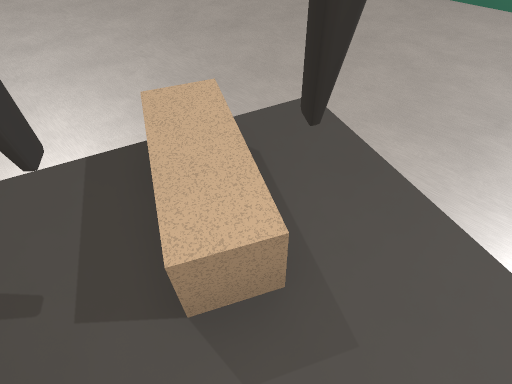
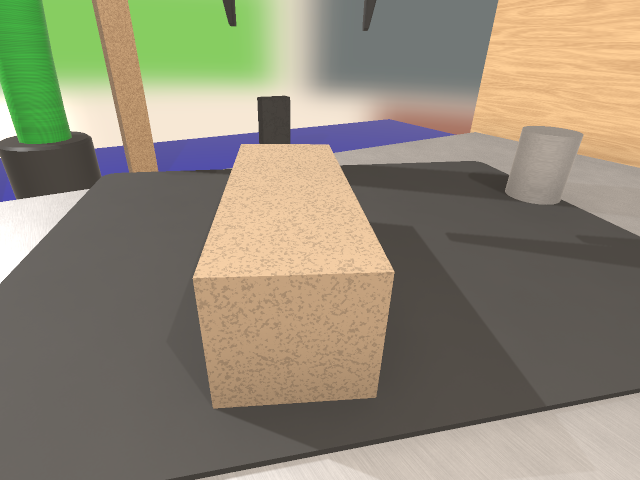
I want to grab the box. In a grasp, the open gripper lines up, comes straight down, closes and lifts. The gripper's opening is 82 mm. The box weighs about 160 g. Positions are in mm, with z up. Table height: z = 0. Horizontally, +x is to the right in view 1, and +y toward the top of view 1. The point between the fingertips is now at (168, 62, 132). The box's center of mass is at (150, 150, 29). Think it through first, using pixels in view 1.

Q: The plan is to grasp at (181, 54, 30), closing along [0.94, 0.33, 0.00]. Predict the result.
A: Open fingertips: (164, 328) and (312, 276)
Their height above the table: 30 mm
Way in: clear.
Between the pads: nothing. They close 8 mm to the side of it.
Answer: The fingers miss it, and close on air.
